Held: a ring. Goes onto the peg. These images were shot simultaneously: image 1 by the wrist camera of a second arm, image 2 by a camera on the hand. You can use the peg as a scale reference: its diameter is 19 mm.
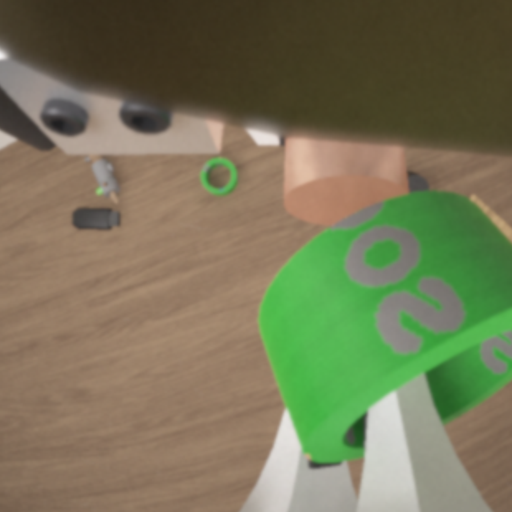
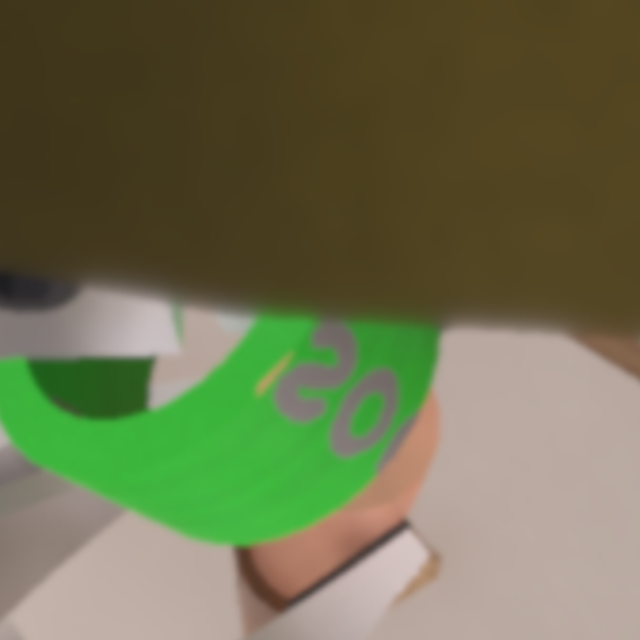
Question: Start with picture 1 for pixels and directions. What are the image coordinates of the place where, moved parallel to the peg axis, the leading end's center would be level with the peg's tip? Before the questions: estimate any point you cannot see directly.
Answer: (375, 183)
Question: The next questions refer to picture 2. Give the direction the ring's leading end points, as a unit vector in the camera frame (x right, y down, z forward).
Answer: [0.50, 0.41, 0.76]
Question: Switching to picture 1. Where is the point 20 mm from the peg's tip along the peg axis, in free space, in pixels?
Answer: (350, 338)
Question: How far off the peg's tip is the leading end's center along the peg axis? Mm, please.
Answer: 15 mm
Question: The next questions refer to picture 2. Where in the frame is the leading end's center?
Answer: (263, 361)
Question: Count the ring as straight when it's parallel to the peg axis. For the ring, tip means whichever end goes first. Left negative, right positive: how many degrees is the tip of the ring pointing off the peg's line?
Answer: 31°
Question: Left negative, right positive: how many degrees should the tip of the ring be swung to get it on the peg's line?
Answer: -31°
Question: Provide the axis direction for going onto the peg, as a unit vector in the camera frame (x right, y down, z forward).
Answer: [-0.02, 0.44, 0.90]
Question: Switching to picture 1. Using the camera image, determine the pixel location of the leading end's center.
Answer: (381, 289)
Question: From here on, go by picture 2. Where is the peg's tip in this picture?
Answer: (342, 418)
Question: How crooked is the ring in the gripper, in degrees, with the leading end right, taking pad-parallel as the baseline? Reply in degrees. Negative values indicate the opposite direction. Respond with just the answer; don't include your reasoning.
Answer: 29
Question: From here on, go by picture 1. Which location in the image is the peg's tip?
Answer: (346, 204)
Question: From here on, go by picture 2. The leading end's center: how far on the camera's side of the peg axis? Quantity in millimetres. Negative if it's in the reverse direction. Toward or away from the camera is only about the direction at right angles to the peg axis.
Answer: 2
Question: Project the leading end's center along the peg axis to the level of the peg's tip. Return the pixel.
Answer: (263, 430)
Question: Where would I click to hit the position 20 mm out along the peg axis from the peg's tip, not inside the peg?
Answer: (362, 315)
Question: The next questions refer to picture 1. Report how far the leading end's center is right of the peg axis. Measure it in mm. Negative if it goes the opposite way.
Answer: 4
